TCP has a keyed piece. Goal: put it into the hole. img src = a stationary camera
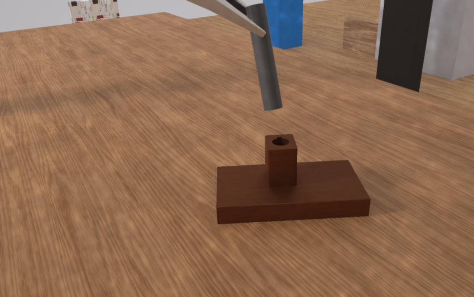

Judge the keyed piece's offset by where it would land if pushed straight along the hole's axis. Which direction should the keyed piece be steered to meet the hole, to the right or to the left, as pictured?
It should be steered to the right.
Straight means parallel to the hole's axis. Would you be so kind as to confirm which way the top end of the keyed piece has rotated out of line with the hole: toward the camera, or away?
Away
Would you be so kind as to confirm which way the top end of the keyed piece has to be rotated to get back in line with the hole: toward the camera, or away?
Toward
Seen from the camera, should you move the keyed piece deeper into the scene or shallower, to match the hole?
Deeper
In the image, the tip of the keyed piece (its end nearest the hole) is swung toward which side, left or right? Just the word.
right
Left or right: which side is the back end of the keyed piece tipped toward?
Left
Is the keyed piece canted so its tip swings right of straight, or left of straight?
Right
